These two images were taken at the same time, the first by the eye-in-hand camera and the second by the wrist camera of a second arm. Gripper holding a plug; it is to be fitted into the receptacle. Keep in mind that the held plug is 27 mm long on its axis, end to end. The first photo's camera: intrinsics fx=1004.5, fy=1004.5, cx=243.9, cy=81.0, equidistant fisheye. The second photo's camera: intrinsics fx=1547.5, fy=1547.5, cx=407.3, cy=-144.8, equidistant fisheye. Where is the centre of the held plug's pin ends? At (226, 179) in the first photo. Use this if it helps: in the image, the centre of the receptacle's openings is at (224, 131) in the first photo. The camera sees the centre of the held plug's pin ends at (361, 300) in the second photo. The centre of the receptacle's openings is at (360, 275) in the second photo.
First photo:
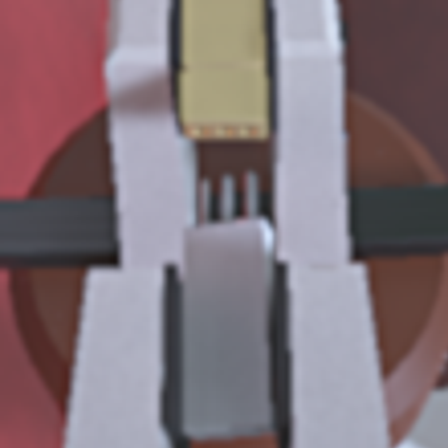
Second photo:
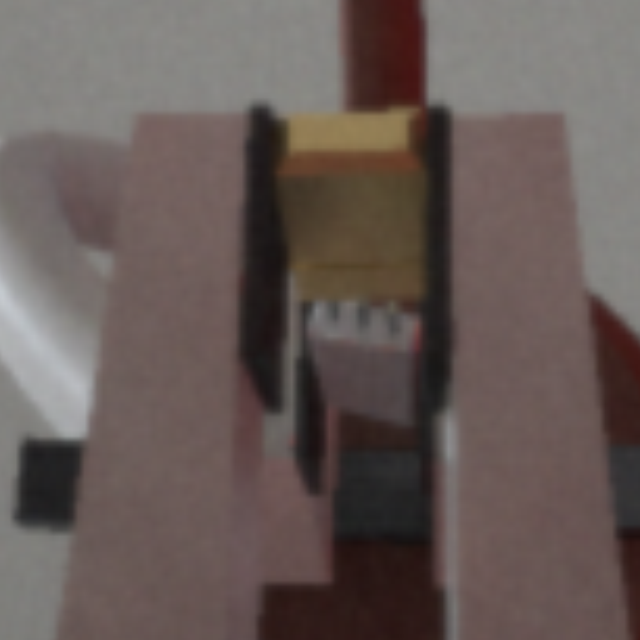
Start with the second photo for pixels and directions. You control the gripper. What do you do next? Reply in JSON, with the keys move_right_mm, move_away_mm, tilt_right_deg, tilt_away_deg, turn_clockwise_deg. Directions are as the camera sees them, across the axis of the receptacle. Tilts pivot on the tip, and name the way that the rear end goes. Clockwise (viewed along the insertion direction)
{"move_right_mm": 0.1, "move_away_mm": -0.2, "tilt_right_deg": 0, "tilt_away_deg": 0, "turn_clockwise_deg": 17}

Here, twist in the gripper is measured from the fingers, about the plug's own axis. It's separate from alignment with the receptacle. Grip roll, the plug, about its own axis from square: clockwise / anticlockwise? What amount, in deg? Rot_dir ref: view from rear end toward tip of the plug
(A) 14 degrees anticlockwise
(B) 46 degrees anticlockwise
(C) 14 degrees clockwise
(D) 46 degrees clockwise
A
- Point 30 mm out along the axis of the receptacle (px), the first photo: (230, 400)
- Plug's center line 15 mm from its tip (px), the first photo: (229, 312)
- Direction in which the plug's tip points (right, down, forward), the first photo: [-0.02, -0.85, 0.53]
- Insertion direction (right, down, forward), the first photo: [-0.03, -0.84, 0.53]
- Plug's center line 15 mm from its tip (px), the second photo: (367, 359)
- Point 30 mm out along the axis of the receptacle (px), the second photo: (370, 389)
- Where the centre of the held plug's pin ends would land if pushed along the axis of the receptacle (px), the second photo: (359, 273)
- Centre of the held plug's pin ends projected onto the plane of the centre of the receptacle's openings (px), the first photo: (225, 130)
